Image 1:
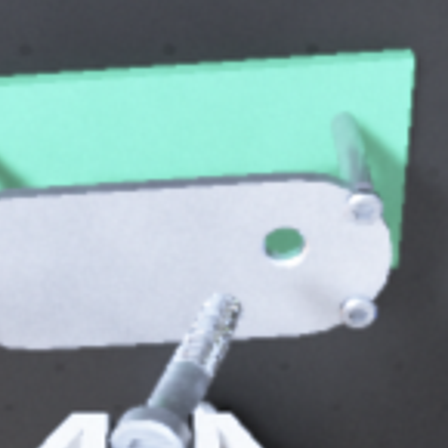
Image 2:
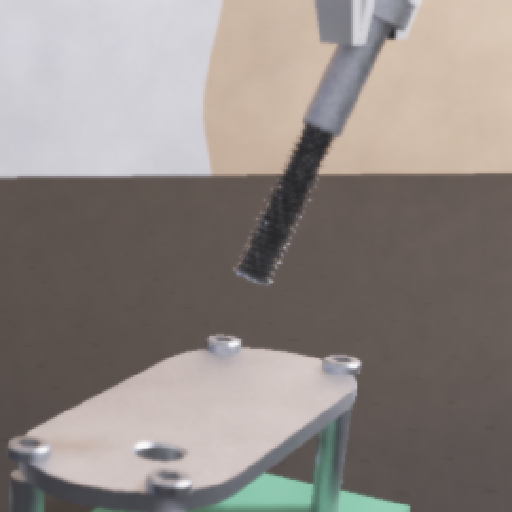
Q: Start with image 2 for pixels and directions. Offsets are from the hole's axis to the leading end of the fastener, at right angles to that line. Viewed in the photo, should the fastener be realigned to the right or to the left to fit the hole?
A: Left
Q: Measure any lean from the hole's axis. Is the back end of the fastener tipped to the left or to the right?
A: right
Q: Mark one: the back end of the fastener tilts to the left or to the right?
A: right
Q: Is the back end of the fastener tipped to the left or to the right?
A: right
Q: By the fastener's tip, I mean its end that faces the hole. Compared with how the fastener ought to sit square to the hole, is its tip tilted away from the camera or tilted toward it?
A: Toward it
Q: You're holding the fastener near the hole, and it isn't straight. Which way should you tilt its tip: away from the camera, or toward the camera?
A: away
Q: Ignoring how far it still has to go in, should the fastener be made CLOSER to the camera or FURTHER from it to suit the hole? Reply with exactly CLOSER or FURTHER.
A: CLOSER
